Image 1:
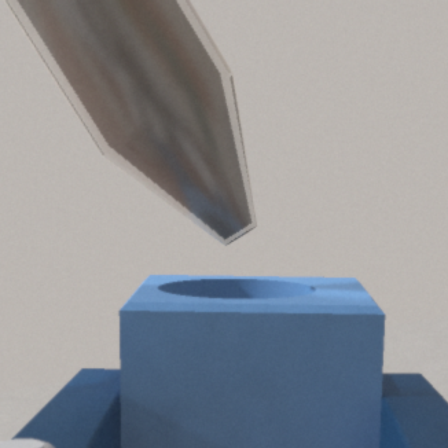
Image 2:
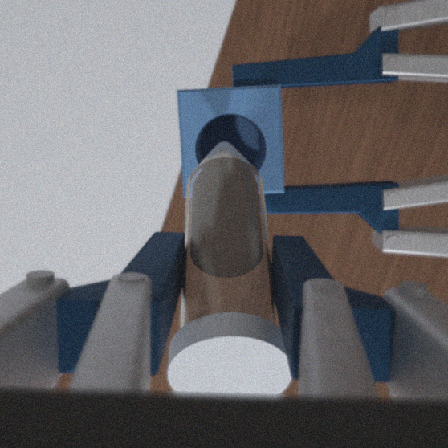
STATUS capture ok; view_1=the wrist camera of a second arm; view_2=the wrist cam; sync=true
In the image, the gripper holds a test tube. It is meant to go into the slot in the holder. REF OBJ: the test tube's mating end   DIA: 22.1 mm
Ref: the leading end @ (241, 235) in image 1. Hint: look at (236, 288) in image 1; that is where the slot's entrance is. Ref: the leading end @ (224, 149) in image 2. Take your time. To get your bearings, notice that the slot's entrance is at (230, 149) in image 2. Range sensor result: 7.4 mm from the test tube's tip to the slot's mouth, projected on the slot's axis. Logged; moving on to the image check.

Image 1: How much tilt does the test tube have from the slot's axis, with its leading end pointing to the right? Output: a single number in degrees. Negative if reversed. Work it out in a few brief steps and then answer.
Leading end at (241, 235)
30 mm back along its center line: (128, 51)
If it were straight, that would be at (243, 17)
The difference has a component of 115.6 px to the left
At about 7.16 px/mm, that's 115.6 / 7.16 = 16.1 mm
Its back end leans asin(16.1 / 30) = 32° that way, so its leading end points to the right
Final answer: 32
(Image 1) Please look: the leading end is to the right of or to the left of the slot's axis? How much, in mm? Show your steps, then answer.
Leading end at (241, 235), slot at (236, 288)
Gap along the axis ≈ 7.4 mm
Pushed straight in, it lands at (240, 286)
Its miss has a component of 3.6 px to the right
Scale that way ≈ 6.82 px/mm
Offset = 3.6 / 6.82 = 0.5 mm
Final answer: Right, 0.5 mm
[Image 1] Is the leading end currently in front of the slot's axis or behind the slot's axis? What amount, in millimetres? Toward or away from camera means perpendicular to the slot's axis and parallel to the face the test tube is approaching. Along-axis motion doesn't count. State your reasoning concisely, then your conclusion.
Leading end at (241, 235), slot at (236, 288)
Gap along the axis ≈ 7.4 mm
Pushed straight in, it lands at (240, 286)
Its miss has a component of 1.8 px away from the viewer
Scale that way ≈ 0.86 px/mm
Offset = 1.8 / 0.86 = 2.1 mm
Final answer: Behind, 2.1 mm
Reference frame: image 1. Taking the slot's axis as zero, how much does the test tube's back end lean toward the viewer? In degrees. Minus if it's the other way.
-1
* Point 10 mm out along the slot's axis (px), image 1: (237, 218)
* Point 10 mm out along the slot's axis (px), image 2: (231, 150)
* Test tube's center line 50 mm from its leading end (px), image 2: (227, 263)
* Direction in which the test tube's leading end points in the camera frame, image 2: [-0.03, -0.68, 0.73]
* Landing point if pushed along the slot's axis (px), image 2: (224, 148)
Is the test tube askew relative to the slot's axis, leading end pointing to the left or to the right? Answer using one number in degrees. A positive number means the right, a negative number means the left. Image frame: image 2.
-1
